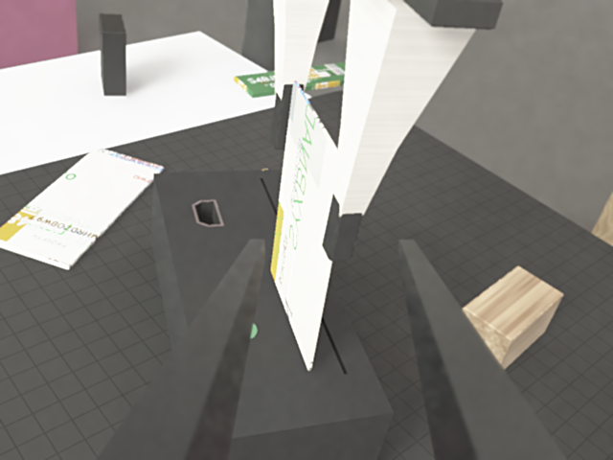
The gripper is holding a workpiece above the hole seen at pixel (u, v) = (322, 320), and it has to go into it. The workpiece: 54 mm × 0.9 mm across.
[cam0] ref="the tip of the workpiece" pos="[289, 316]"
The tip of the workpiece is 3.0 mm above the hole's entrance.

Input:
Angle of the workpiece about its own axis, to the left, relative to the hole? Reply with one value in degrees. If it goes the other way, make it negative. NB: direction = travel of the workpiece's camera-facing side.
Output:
0
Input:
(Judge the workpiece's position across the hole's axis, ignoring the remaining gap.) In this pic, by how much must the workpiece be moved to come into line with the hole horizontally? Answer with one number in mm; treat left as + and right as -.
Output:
-13 mm
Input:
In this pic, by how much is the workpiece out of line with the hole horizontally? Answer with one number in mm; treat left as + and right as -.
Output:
+13 mm
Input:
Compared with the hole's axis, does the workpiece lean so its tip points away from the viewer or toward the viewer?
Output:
away
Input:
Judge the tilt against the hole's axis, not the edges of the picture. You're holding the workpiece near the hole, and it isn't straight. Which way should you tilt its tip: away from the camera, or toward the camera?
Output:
toward
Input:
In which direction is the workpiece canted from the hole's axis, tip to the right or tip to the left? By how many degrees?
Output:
right, 2°
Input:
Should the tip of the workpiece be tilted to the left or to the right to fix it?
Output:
The tip should be tilted to the left.
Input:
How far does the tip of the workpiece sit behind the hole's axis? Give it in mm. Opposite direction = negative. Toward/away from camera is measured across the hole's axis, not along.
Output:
-5
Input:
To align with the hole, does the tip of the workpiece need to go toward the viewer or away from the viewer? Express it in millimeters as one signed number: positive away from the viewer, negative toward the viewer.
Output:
5
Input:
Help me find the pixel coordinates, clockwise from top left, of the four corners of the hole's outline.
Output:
[302, 276], [305, 276], [346, 371], [343, 372]
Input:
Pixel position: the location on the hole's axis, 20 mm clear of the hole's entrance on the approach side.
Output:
[331, 282]
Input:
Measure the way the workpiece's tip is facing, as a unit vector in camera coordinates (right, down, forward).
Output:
[-0.12, 0.78, 0.61]
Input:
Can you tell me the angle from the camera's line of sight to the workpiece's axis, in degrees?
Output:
45°
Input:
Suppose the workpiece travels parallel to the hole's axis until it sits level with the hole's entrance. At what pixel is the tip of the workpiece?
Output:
[288, 322]
